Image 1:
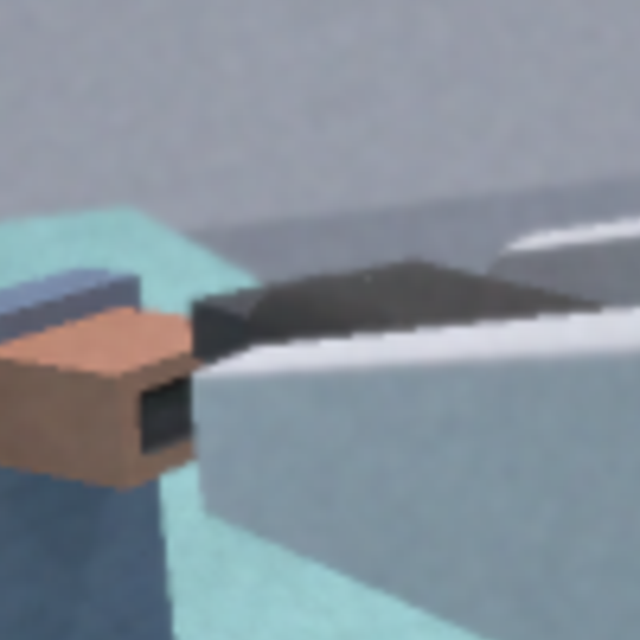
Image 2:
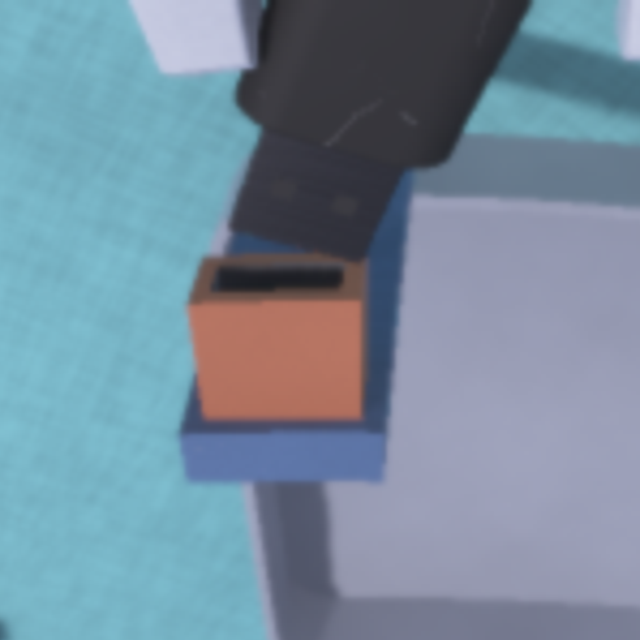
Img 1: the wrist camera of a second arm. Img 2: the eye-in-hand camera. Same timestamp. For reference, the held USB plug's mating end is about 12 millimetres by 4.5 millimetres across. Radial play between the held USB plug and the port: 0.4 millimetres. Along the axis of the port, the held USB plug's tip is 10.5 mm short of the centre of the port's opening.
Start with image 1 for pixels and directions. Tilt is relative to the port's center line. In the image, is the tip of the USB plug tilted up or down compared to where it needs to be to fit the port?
up
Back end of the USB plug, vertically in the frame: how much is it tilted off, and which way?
6°, down
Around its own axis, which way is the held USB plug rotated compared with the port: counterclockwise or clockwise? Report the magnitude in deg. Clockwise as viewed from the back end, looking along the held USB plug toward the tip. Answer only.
0°
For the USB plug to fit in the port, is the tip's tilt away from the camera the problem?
Yes
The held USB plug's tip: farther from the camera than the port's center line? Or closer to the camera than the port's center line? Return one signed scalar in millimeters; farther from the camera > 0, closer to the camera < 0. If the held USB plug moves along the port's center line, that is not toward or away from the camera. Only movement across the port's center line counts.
-6.2
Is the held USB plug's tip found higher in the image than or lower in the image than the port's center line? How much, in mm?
7.5 mm higher
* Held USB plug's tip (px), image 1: (261, 314)
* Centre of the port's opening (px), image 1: (196, 404)
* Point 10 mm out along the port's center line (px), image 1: (294, 420)
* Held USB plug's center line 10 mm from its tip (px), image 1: (334, 336)
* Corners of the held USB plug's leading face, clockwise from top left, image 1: (185, 298), (329, 270), (334, 329), (191, 359)
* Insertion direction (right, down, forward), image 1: [-0.85, -0.11, 0.51]
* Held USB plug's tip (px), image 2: (296, 235)
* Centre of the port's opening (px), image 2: (278, 276)
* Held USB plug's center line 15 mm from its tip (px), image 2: (354, 96)
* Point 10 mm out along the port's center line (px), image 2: (272, 192)
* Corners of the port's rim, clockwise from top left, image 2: (217, 264), (346, 262), (341, 290), (208, 293)
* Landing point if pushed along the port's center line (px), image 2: (302, 327)
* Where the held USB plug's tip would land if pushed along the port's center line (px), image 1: (155, 301)
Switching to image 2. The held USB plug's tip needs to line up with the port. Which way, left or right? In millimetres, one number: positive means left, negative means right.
+1.9
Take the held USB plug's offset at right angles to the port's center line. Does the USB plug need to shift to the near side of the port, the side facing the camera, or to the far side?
far
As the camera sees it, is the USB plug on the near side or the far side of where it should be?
the near side
